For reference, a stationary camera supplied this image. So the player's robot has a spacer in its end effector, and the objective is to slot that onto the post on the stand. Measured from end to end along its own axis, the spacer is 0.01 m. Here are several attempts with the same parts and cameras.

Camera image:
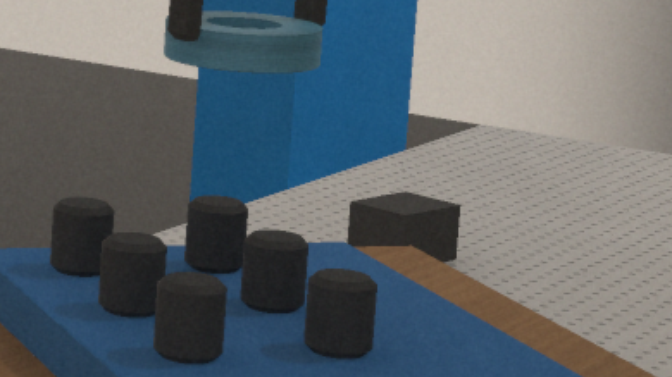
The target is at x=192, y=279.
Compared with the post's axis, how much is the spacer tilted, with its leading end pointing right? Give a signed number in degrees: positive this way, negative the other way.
0.0
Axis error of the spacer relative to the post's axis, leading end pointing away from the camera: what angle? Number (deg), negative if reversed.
0.0
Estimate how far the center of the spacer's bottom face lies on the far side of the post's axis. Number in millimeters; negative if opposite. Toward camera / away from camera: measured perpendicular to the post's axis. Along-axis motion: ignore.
-29.5
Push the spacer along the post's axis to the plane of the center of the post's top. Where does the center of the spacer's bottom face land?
x=224, y=310

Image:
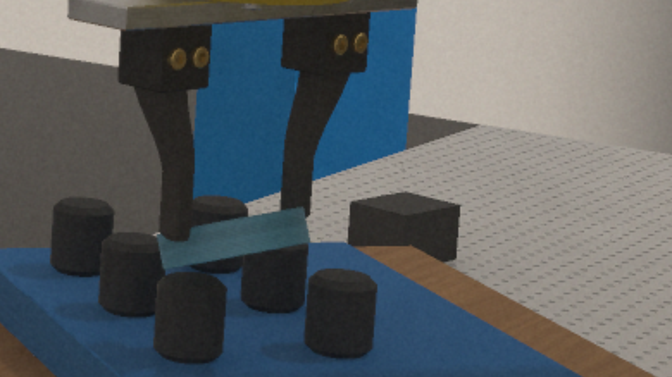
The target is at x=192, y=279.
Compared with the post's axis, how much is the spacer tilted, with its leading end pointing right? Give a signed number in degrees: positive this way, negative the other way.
15.4
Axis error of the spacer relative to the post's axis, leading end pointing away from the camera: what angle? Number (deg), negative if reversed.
-13.8
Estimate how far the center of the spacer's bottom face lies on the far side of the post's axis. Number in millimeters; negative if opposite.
-10.0
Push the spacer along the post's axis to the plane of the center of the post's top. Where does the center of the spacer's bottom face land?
x=234, y=292

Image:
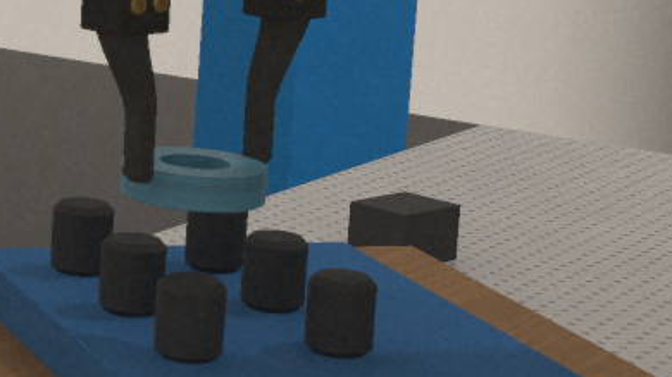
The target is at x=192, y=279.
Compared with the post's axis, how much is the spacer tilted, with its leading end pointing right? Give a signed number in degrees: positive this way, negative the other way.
-0.9
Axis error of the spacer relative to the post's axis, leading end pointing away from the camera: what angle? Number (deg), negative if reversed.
-0.4
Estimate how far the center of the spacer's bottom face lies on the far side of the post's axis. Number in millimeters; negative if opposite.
6.1
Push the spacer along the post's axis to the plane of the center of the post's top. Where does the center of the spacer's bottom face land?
x=187, y=272

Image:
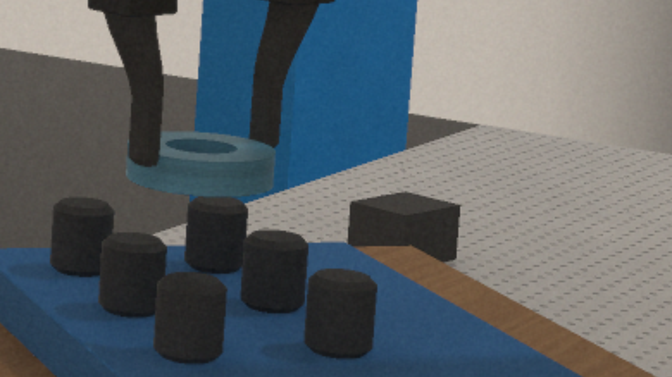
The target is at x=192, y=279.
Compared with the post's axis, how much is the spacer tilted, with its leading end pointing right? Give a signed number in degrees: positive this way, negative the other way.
0.0
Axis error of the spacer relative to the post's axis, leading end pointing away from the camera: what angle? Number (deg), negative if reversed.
0.0
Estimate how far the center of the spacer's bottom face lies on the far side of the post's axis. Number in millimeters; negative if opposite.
0.0
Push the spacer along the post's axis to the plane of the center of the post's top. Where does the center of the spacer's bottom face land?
x=192, y=279

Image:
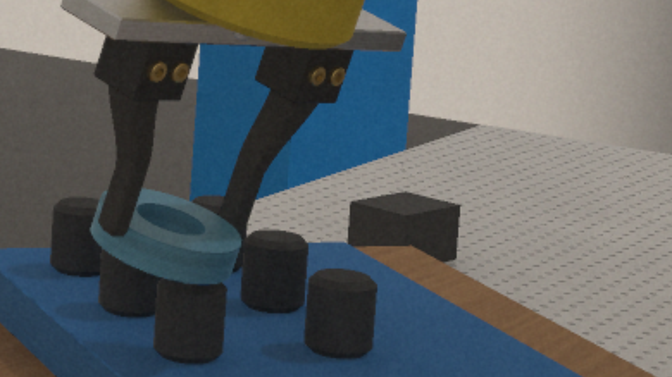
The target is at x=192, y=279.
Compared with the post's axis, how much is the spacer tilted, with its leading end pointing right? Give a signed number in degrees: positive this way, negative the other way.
-13.8
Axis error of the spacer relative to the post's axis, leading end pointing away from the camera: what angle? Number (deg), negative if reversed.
6.4
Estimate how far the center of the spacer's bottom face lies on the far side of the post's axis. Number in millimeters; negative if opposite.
-3.6
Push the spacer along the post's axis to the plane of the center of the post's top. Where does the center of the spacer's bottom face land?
x=158, y=279

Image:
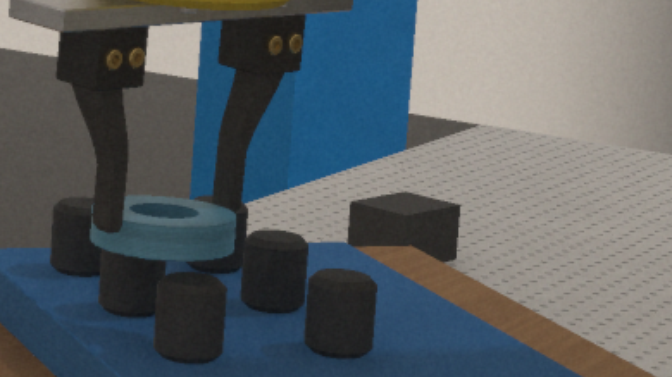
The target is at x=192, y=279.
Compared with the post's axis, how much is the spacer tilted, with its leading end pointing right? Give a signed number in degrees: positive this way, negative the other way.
-0.2
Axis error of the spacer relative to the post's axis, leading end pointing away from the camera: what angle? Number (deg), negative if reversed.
-1.2
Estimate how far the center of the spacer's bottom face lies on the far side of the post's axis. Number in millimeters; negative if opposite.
10.0
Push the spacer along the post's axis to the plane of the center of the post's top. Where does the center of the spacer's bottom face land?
x=160, y=267

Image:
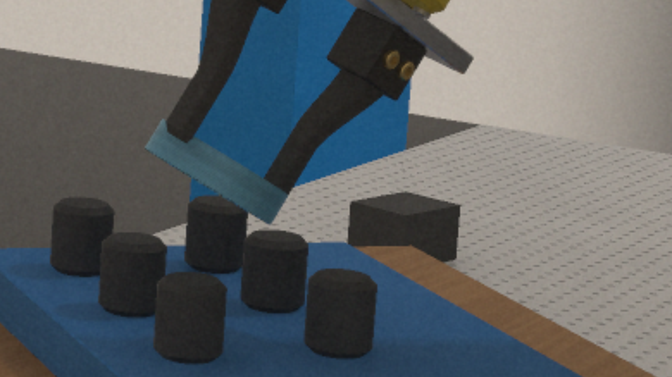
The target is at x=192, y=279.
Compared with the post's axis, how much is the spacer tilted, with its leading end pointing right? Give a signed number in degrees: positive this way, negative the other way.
-27.2
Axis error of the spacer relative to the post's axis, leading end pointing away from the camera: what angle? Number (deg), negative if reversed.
-12.6
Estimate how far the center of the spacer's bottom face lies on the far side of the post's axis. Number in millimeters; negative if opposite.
1.0
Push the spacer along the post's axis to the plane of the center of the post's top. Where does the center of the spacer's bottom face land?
x=200, y=278

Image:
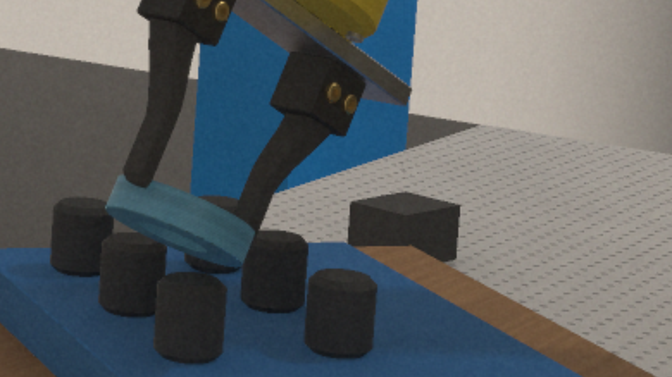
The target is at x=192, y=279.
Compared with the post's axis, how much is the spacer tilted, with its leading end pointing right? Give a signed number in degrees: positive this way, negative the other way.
-18.3
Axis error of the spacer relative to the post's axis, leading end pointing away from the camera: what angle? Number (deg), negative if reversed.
-22.2
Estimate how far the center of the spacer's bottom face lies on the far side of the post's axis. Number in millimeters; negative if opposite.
-6.0
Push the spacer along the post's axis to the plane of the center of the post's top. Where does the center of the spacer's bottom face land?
x=170, y=282
